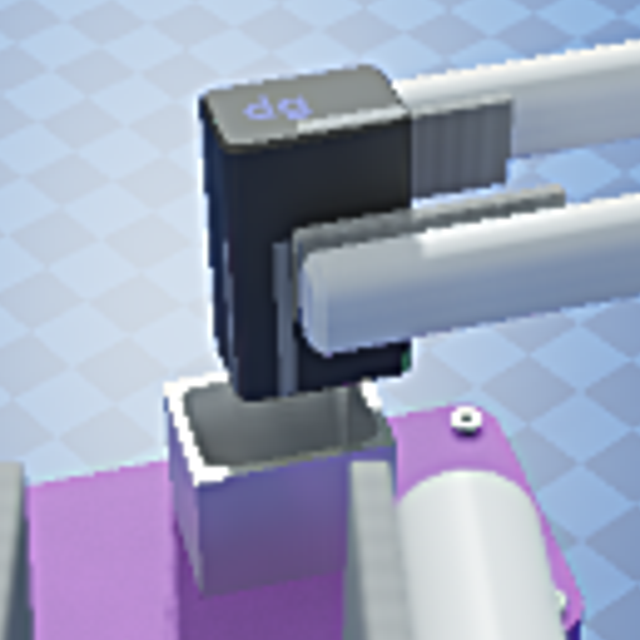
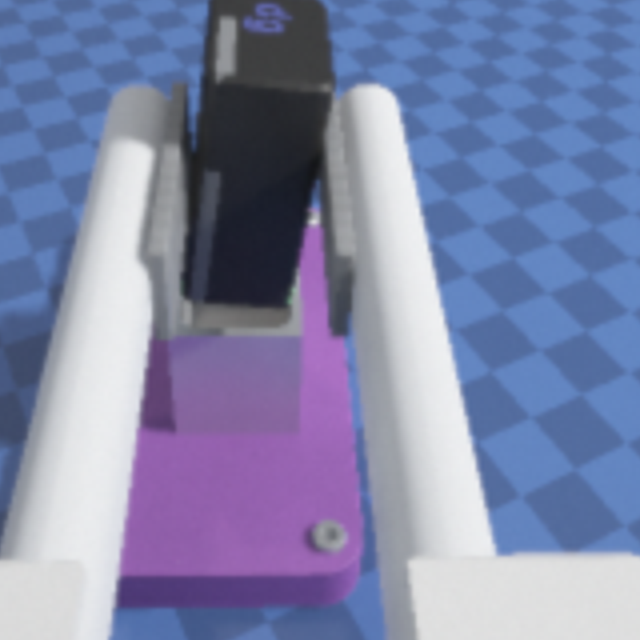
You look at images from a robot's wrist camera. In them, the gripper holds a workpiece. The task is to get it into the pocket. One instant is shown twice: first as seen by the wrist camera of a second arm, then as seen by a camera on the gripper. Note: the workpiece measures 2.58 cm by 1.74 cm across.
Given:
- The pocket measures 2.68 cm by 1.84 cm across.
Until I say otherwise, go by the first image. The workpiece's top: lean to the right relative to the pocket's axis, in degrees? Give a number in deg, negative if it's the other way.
-1
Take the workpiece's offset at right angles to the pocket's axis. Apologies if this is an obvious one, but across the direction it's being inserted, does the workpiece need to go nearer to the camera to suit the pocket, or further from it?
nearer
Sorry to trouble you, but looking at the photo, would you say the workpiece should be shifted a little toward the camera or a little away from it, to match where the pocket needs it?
toward
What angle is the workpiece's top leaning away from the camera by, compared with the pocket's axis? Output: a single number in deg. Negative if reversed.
+7
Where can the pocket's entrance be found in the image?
x=278, y=413
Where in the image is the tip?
x=312, y=359
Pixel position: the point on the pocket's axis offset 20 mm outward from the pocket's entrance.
x=276, y=309
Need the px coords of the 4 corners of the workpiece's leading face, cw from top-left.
x=218, y=343, x=378, y=315, x=409, y=374, x=243, y=404
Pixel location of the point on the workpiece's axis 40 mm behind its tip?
x=304, y=109
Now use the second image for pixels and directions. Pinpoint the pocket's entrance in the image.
x=237, y=269
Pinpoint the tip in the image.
x=236, y=250
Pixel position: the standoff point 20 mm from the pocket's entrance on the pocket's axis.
x=235, y=178
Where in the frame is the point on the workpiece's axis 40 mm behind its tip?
x=268, y=37
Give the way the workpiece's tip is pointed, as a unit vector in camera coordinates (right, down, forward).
[-0.14, 0.81, 0.57]
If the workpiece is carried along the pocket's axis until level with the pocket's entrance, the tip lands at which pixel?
x=237, y=291
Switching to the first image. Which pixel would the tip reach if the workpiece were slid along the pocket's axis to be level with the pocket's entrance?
x=312, y=406
